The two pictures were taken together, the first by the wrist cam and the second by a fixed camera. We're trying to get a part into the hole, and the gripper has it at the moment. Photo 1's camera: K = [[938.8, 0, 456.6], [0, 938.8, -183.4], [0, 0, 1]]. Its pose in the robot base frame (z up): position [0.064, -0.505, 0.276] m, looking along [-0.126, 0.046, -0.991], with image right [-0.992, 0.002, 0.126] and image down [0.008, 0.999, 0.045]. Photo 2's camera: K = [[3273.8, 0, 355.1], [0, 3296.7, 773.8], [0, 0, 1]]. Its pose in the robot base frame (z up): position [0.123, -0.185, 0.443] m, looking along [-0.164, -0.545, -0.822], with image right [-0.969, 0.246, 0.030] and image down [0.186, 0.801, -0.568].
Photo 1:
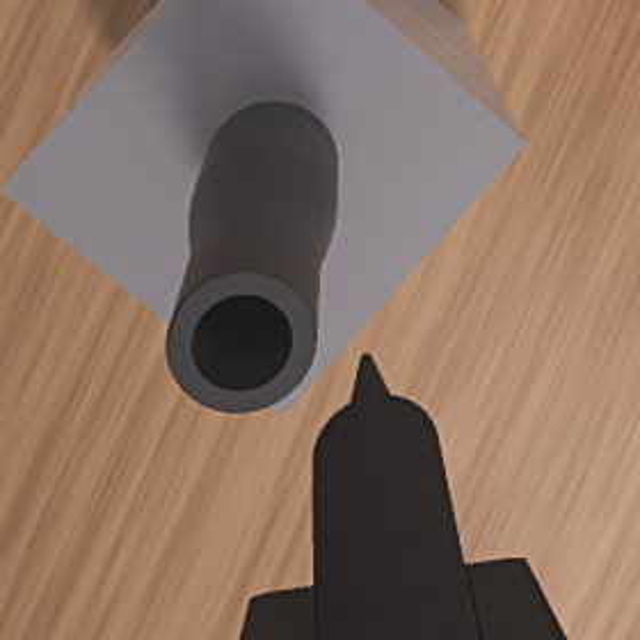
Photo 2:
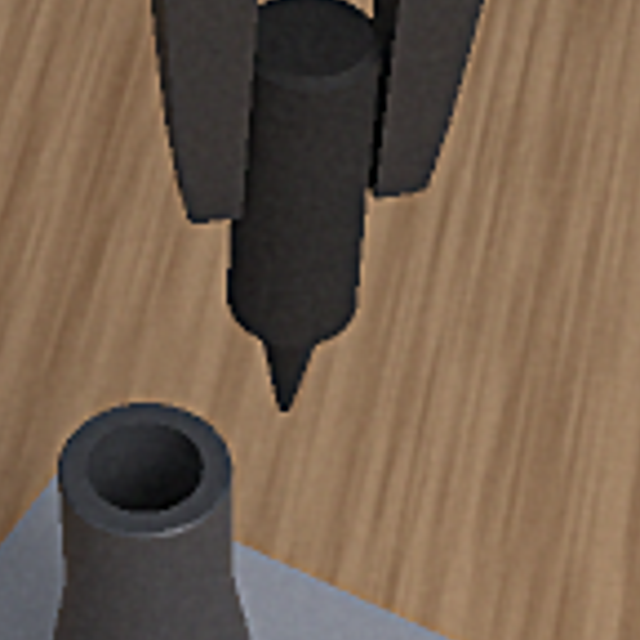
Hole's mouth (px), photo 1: (242,343)
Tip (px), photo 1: (366,359)
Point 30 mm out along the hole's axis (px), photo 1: (213,514)
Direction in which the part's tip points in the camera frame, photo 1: [-0.16, -0.05, 0.99]
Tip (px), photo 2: (284,405)
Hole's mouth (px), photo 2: (145,467)
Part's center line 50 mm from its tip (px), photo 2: (307,82)
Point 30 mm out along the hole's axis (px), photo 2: (138,288)
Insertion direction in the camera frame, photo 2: [-0.03, 0.57, 0.82]
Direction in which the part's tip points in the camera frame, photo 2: [-0.06, 0.57, 0.82]
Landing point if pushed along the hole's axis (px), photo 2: (283,441)
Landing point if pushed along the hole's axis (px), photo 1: (364,331)

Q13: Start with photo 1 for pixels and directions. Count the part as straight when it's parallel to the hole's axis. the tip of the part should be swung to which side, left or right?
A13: right

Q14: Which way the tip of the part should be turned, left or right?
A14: It should be turned to the right.

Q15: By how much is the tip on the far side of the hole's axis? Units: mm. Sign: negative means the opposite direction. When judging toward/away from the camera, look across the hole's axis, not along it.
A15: -1.4

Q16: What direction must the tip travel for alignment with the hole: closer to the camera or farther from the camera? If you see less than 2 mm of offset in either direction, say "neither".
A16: neither

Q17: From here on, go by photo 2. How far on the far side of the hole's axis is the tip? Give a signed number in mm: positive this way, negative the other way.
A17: +3.9

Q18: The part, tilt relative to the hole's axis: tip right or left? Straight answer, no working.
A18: Left

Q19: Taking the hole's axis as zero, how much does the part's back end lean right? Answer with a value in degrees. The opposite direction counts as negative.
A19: +2
